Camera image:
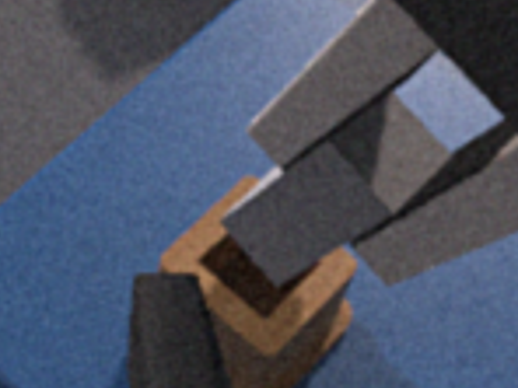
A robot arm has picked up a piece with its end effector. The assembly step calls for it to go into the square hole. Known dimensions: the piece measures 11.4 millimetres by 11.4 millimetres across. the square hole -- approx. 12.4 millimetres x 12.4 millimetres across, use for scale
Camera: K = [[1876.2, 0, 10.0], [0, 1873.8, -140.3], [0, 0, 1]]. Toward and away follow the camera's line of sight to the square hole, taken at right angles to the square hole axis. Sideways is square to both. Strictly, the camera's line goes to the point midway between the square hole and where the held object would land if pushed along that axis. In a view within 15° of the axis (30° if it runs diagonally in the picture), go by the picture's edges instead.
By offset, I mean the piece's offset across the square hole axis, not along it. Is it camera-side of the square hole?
No.
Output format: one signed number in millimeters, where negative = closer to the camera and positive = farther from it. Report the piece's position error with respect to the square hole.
1
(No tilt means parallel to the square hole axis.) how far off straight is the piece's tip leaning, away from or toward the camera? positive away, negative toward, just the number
+8°
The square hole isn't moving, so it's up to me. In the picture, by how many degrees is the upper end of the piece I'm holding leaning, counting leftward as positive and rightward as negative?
-16°
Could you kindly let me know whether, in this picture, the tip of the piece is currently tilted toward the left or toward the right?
The tip is tilted toward the left.
